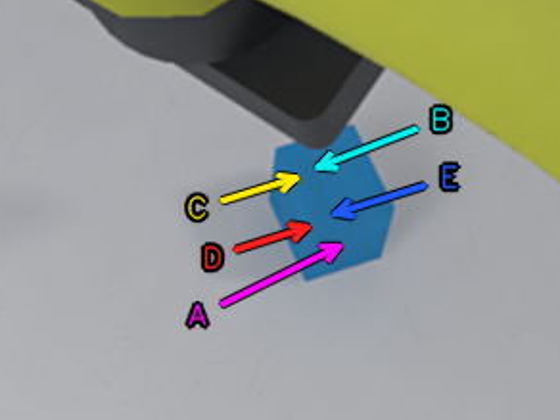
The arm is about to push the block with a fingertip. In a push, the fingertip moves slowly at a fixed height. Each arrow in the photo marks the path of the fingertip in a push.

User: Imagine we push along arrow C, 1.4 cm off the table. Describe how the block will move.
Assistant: It slides, and turns clockwise by about 20° (seen from above).
